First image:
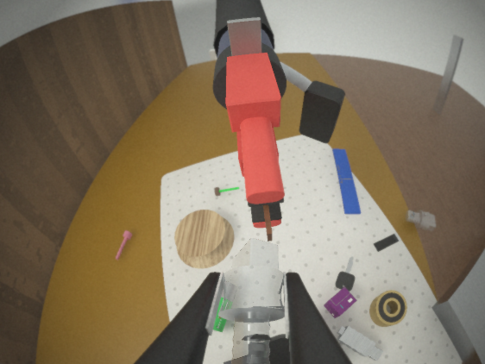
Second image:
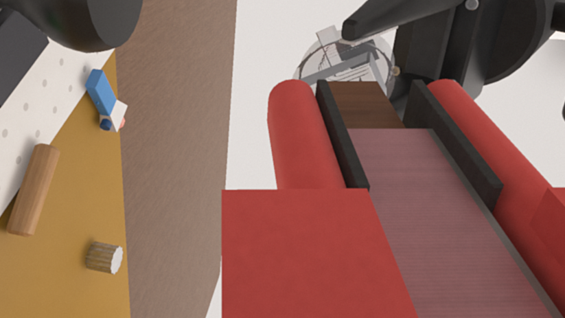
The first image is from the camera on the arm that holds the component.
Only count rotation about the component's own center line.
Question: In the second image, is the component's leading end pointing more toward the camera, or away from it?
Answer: Toward
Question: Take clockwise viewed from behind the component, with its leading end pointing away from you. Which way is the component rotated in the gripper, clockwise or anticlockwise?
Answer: Clockwise
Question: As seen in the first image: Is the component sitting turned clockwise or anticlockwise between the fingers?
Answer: Clockwise
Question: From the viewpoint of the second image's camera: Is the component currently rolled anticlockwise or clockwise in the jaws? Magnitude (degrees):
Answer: Anticlockwise, 30 degrees
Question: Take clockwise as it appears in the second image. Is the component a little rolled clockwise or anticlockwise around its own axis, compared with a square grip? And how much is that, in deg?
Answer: Anticlockwise, 30 degrees
